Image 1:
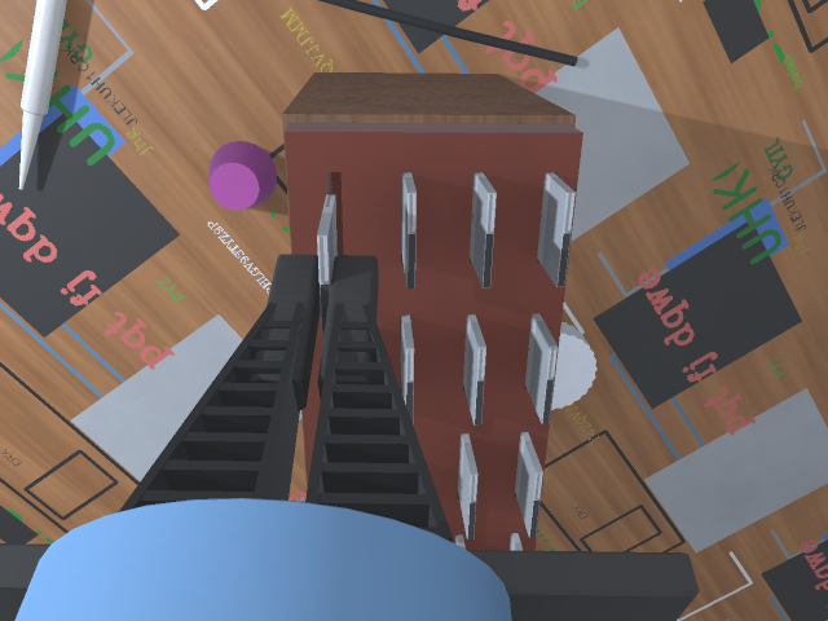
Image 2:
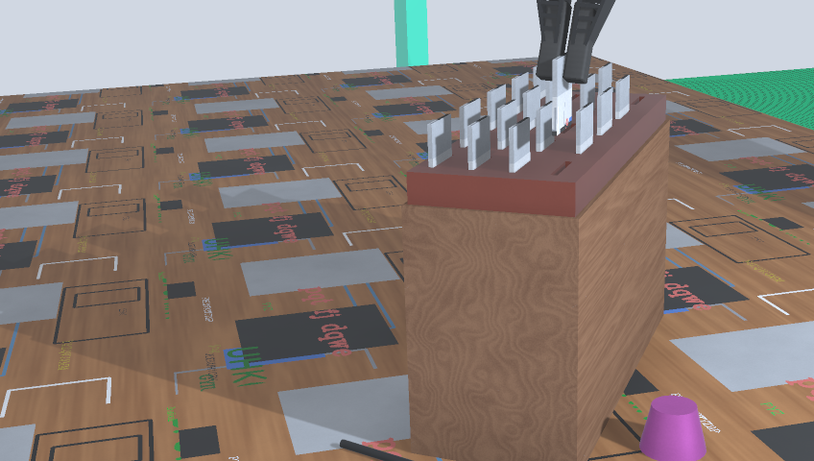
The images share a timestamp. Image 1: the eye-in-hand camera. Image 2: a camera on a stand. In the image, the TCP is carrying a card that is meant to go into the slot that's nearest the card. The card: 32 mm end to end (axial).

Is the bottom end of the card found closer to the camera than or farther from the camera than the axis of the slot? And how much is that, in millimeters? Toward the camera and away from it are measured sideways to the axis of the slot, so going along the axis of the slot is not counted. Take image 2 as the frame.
0 mm

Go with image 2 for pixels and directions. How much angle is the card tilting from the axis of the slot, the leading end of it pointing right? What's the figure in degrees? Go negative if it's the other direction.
0

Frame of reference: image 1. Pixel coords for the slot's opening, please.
(336, 219)

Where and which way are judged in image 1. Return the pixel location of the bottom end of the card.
(333, 241)

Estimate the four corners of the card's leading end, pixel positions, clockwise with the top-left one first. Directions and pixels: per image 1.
(326, 192), (335, 192), (339, 287), (330, 287)

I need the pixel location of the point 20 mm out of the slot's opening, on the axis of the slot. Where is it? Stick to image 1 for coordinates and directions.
(332, 244)

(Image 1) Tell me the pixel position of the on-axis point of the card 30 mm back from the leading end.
(325, 289)

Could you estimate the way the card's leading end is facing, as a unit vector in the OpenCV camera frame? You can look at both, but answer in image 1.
[-0.06, -0.41, 0.91]

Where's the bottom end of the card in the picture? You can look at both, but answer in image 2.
(562, 130)

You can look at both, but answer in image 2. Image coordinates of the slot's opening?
(561, 168)

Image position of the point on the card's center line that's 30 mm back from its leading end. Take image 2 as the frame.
(562, 60)

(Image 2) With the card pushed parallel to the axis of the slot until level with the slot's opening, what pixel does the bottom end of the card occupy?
(561, 167)

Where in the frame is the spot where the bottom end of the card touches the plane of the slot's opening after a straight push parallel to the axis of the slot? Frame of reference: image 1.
(336, 221)
